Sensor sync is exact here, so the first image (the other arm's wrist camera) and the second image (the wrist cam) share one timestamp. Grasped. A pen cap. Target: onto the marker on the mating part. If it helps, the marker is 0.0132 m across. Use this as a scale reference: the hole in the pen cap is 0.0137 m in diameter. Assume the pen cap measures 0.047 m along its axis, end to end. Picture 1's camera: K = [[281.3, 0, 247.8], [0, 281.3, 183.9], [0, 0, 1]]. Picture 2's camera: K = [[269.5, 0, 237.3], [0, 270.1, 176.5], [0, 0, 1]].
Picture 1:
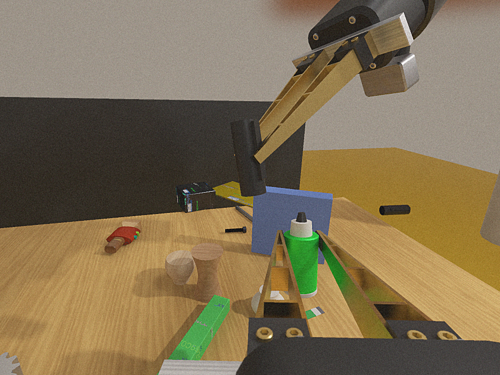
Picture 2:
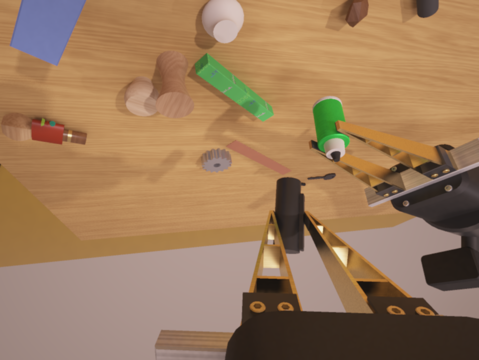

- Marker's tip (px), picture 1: [301, 212]
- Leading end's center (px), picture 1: [253, 194]
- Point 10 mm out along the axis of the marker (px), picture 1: [302, 195]
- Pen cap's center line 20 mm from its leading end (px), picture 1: [249, 163]
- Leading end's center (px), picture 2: [288, 181]
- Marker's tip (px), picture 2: [336, 160]
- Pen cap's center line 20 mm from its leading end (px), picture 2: [287, 209]
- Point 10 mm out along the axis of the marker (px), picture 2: [339, 173]
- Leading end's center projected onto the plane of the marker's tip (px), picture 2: [287, 171]
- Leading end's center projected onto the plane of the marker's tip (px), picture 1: [253, 206]

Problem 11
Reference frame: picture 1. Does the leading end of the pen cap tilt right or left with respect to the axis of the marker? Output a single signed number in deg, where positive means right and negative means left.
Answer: 9

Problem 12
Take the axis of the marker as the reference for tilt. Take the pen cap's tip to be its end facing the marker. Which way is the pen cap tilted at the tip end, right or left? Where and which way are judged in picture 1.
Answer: Right

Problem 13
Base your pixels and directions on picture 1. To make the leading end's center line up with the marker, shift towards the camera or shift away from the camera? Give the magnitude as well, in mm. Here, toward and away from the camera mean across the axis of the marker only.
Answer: 14.9 mm towards

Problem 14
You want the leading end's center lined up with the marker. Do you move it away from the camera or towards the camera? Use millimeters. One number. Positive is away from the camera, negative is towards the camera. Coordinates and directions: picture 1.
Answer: -14.9

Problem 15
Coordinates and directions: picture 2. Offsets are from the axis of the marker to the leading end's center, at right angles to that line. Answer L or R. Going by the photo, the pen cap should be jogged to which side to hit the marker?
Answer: R
